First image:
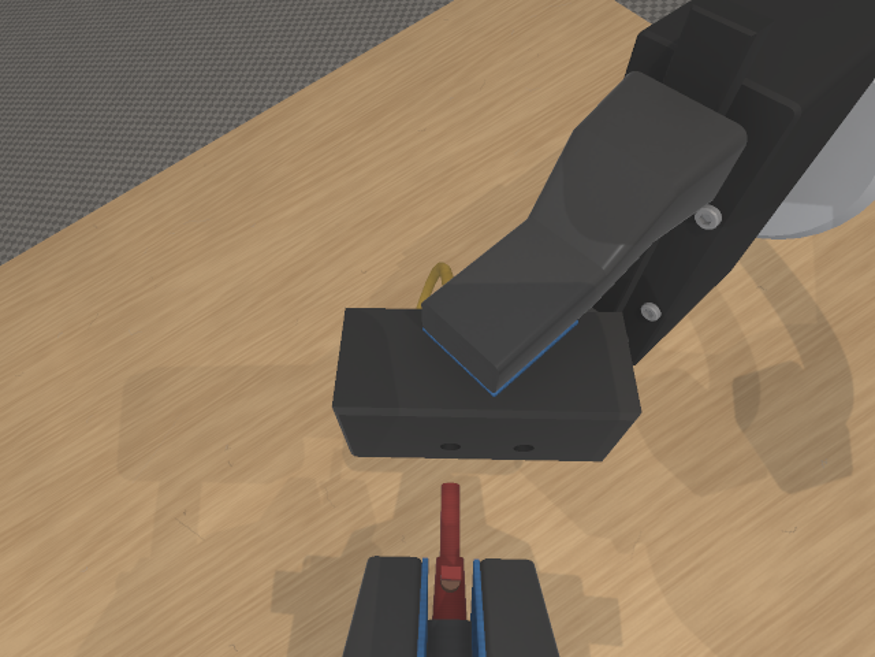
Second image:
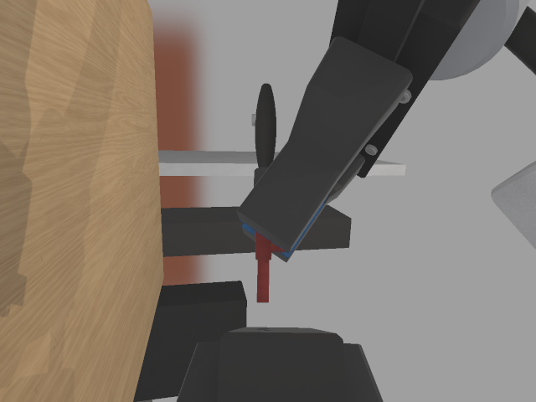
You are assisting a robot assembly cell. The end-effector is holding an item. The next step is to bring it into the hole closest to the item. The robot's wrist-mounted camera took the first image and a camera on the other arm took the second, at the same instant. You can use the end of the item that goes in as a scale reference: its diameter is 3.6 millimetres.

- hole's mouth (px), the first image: (450, 446)
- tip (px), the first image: (450, 485)
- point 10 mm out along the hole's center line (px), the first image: (450, 499)
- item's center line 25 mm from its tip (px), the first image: (449, 638)
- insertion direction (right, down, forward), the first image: [0.02, -0.85, 0.53]
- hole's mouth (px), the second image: (265, 328)
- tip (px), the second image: (262, 302)
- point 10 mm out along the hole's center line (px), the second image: (265, 292)
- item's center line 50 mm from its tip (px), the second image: (265, 152)
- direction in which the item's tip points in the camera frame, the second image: [-0.01, 0.94, -0.34]
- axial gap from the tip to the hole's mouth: 7.2 mm
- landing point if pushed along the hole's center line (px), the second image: (262, 328)
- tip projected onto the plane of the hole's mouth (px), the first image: (450, 448)
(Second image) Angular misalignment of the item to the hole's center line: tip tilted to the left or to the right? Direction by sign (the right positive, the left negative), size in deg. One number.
0.0
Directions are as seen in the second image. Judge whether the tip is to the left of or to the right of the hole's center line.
left
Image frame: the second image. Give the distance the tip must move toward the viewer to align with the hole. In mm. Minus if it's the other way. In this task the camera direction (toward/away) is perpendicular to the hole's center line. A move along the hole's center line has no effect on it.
-0.1
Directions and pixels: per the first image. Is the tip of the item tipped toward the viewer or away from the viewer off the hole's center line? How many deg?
0.0°
